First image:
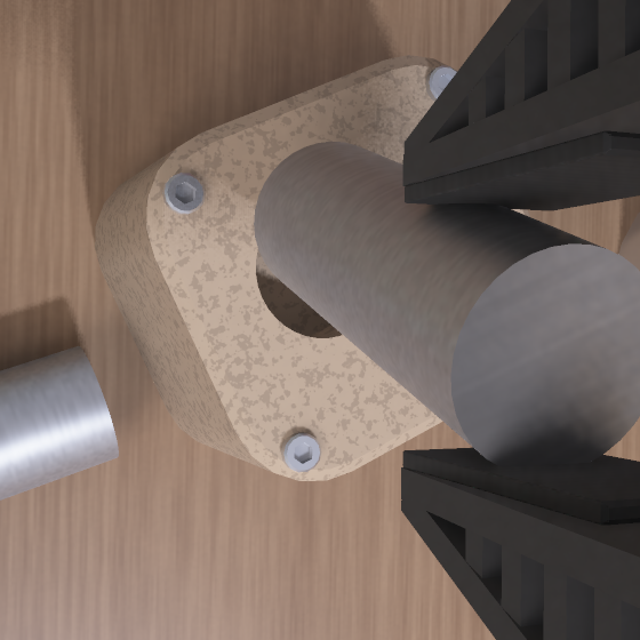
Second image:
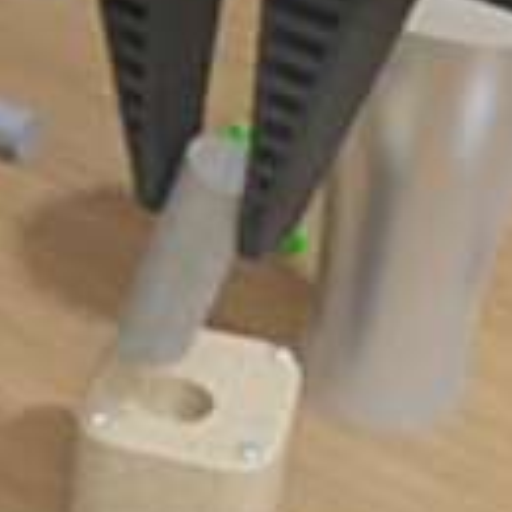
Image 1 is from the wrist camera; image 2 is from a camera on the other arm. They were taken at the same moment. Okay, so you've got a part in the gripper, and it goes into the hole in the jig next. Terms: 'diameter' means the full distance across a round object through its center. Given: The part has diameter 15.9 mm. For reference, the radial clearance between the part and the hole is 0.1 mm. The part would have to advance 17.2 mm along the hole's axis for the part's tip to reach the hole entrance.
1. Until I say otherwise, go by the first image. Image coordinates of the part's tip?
(330, 220)
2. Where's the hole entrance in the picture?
(323, 268)
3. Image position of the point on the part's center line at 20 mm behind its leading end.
(405, 266)
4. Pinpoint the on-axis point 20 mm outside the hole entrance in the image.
(388, 260)
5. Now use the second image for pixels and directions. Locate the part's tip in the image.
(153, 335)
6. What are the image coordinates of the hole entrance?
(176, 400)
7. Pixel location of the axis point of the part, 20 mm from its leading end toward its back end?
(183, 267)
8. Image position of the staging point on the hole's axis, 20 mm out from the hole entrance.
(185, 322)
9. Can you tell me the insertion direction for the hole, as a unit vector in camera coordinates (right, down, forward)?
[-0.07, 0.82, 0.57]
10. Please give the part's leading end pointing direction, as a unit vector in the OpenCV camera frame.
[-0.28, 0.67, 0.68]
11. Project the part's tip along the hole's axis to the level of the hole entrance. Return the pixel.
(146, 402)
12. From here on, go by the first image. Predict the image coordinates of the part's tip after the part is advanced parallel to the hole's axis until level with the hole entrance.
(280, 232)
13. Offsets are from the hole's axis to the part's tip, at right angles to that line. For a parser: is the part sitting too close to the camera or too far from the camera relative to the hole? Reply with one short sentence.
It is too close to the camera.
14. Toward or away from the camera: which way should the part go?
Away from the camera
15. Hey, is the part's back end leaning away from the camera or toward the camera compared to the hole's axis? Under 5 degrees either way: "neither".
neither
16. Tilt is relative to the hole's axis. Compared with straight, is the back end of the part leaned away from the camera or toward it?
Toward the camera
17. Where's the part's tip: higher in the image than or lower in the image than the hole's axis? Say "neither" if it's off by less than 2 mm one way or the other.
higher
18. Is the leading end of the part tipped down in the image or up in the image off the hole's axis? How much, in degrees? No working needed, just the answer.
15.7 degrees up
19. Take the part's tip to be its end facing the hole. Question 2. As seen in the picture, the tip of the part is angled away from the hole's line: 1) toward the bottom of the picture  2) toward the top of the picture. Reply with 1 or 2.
2
